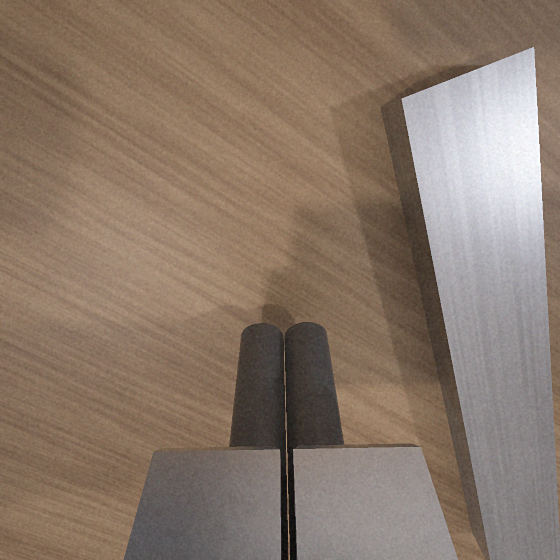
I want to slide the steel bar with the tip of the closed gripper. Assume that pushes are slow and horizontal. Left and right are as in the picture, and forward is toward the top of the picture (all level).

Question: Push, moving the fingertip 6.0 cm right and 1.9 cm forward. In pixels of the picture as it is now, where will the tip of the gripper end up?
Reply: (523, 269)

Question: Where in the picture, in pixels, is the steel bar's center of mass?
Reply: (491, 384)

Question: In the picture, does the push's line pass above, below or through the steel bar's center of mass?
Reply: Above it

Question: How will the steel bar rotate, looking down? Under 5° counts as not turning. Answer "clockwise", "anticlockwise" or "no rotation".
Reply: clockwise

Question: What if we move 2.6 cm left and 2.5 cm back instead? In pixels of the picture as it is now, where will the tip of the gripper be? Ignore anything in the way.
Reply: (198, 405)
